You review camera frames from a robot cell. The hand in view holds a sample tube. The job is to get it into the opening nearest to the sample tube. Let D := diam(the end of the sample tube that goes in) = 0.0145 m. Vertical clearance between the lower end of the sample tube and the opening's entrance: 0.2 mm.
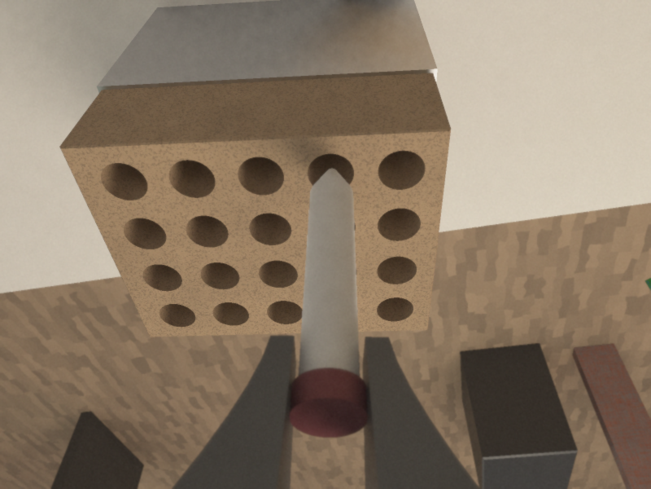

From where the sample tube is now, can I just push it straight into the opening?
Yes. It's lined up and straight, so slide it straight in.
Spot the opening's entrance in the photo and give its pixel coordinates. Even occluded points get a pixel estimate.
x=330, y=173
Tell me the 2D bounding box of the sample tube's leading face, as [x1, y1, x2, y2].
[326, 168, 337, 176]
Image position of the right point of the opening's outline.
x=354, y=174
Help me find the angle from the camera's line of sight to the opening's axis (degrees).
34
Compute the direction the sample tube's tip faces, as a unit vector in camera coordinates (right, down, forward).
[0.02, -0.68, 0.73]
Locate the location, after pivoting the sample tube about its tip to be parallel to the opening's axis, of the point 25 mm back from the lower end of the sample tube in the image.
x=331, y=217
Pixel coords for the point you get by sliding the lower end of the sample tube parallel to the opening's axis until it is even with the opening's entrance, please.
x=331, y=172
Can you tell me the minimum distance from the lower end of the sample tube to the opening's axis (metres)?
0.0007
